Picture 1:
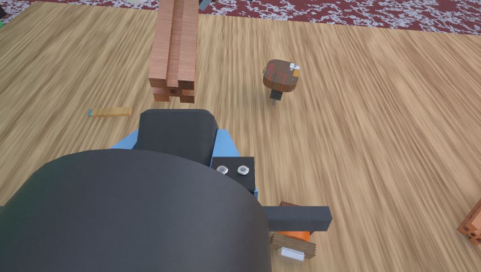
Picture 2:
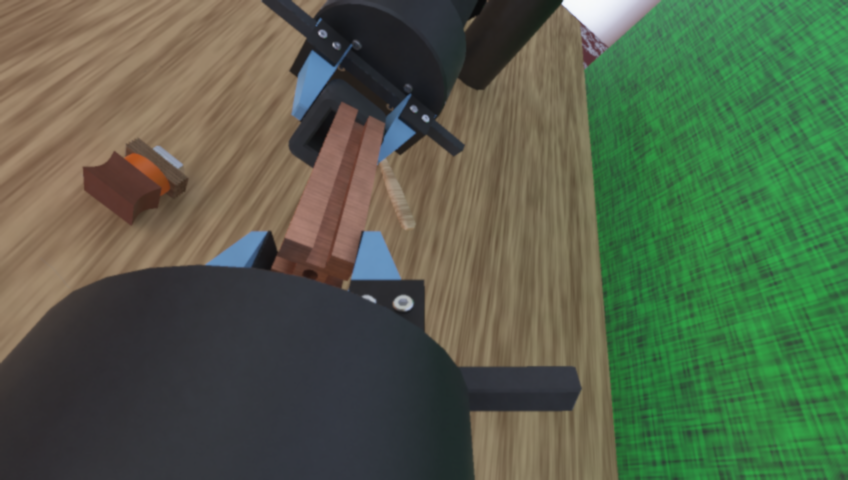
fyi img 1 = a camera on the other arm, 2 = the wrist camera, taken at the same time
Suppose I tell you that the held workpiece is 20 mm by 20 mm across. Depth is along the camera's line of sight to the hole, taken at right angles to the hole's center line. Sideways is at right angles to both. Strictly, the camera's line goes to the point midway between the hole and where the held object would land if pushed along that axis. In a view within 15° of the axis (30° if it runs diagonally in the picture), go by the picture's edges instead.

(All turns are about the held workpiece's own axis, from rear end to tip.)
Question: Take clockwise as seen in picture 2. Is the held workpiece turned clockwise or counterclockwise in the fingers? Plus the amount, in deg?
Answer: 28.9 degrees clockwise

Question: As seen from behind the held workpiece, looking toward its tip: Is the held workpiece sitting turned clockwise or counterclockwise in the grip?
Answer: Clockwise

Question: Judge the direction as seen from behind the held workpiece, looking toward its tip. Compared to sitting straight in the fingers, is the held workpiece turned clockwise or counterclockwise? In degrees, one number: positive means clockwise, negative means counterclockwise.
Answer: 28.9

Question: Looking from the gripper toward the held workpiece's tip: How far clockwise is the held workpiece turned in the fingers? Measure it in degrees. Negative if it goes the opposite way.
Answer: 28.9
